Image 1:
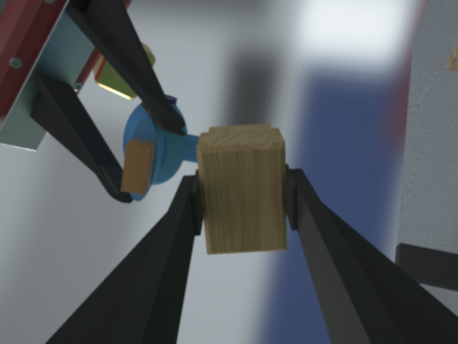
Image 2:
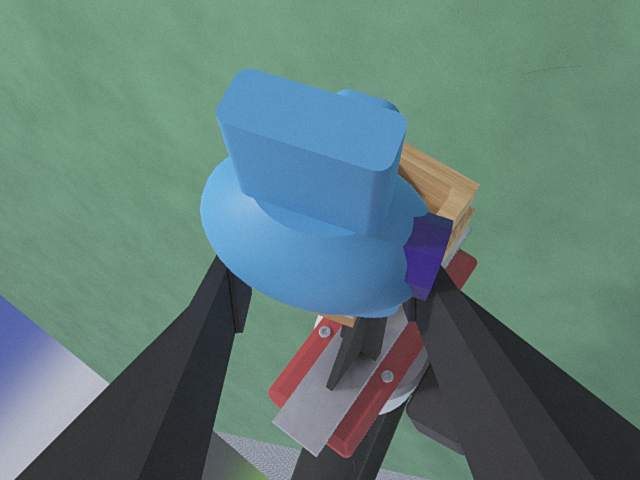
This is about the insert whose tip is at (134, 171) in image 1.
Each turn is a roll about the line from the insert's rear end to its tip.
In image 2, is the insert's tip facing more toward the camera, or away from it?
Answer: away
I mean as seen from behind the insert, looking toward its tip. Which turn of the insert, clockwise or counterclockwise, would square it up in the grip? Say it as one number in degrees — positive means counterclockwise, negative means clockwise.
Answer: 25
